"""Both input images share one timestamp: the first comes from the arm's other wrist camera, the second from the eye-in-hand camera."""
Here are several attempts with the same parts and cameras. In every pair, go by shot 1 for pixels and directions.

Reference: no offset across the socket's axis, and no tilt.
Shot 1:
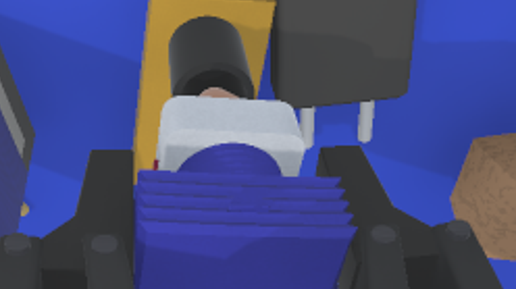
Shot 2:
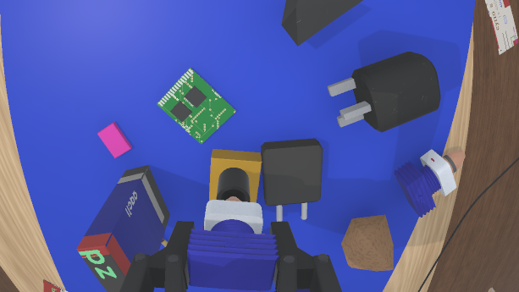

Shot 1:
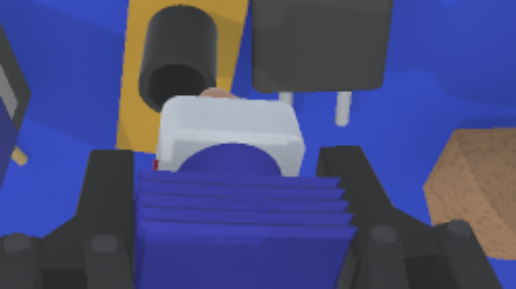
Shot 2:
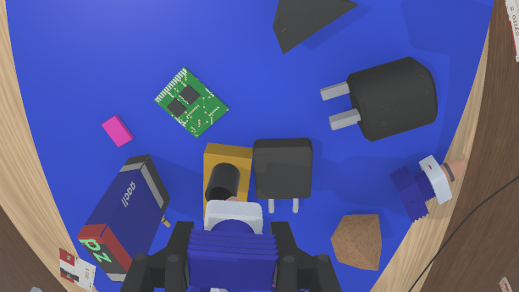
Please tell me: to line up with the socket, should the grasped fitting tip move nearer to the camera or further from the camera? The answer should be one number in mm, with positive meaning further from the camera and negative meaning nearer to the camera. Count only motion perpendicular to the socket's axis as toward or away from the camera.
6
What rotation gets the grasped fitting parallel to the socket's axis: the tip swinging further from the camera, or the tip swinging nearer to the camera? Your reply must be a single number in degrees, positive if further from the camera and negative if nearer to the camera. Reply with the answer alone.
-8
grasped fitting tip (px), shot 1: (213, 98)
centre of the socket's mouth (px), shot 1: (177, 88)

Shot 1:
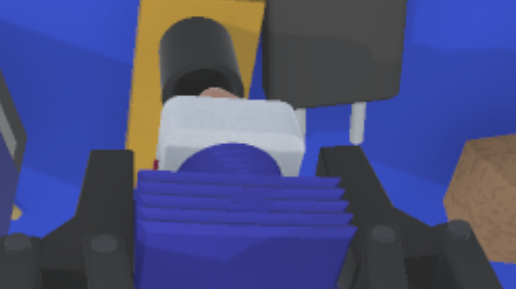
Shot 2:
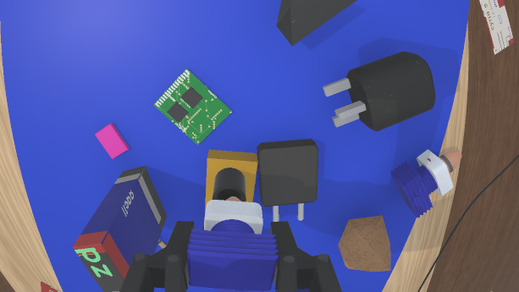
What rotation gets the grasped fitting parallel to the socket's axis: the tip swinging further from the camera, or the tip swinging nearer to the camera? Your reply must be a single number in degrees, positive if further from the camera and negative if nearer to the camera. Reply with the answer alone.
1
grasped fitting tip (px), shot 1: (213, 98)
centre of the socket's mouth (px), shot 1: (203, 97)

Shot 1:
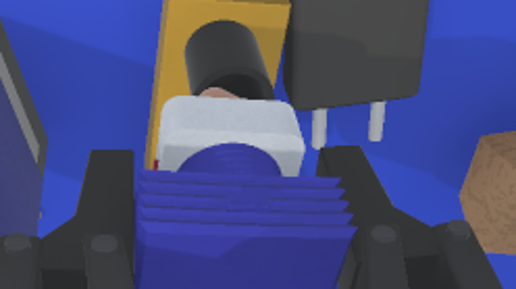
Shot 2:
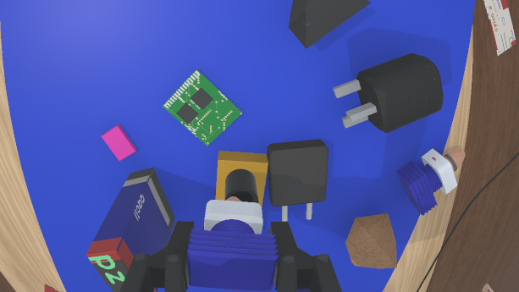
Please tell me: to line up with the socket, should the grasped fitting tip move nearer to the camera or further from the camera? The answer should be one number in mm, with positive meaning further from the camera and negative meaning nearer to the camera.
2
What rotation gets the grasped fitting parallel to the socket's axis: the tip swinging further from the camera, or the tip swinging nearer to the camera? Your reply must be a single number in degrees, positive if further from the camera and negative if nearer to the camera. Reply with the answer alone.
0
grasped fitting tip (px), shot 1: (213, 98)
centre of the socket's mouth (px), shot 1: (233, 101)

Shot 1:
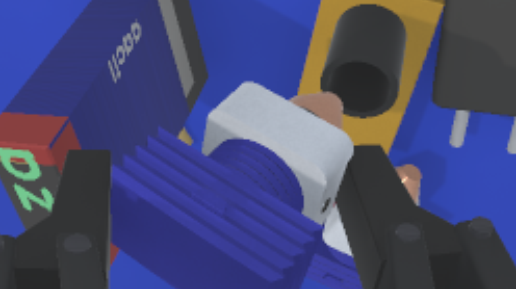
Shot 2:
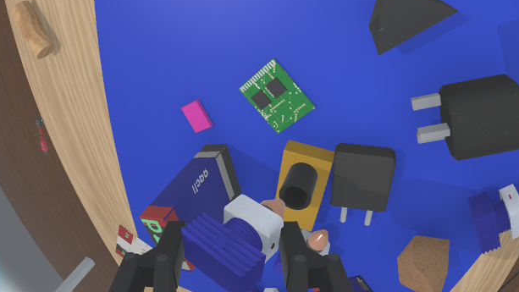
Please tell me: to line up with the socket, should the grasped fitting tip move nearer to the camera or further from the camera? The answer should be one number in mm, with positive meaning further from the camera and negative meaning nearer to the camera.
3
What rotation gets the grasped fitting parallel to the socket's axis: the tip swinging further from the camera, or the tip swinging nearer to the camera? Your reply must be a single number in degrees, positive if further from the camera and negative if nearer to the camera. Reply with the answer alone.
-1
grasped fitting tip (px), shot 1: (330, 103)
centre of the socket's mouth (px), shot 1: (359, 87)
